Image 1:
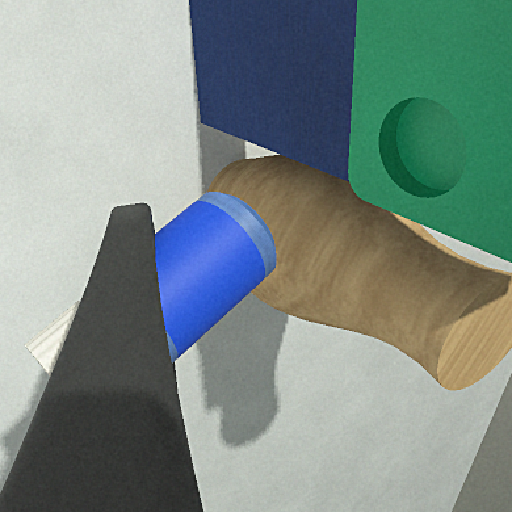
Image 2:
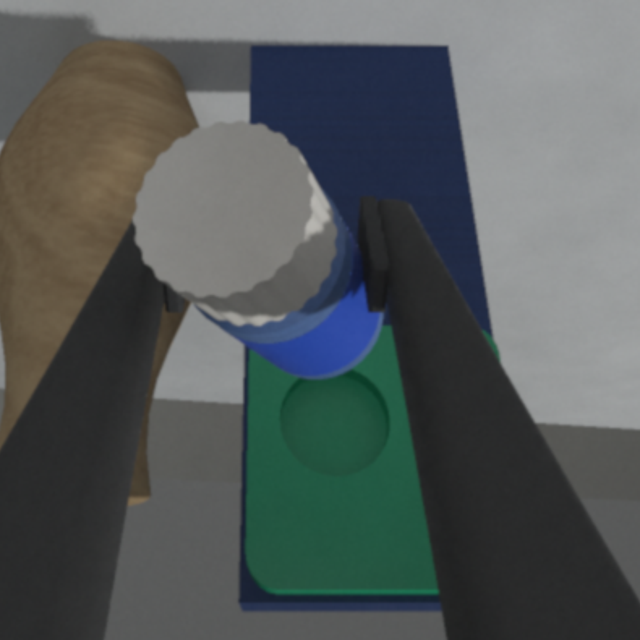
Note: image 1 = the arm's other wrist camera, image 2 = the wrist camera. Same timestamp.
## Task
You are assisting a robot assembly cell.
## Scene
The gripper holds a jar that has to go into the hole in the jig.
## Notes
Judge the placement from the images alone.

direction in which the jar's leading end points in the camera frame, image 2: [0.26, 0.38, 0.89]
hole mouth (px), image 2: (334, 419)
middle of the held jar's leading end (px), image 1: (243, 227)
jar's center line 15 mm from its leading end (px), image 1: (189, 274)
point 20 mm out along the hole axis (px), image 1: (345, 177)
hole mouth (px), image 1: (419, 149)
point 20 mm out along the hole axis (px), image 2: (342, 386)
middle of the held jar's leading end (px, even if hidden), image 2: (319, 314)
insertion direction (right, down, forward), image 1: [0.89, -0.35, 0.30]
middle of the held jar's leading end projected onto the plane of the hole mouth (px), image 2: (309, 399)
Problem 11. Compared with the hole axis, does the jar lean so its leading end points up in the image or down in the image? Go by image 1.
up
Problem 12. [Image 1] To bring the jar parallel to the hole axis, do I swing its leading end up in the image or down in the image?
down
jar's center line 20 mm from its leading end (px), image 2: (286, 278)
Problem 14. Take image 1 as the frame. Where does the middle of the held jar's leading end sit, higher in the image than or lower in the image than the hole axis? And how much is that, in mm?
2 mm lower
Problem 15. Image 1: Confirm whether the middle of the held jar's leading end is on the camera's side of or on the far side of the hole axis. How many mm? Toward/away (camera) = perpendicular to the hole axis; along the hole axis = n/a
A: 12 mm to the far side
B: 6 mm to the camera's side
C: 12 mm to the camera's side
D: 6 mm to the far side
D
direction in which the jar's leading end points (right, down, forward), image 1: [0.74, -0.61, 0.27]
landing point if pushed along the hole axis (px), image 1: (401, 165)
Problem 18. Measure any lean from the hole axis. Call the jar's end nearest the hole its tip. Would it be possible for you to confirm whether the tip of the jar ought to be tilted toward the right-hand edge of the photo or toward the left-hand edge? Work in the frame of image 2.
It ought to be tilted toward the left-hand edge.
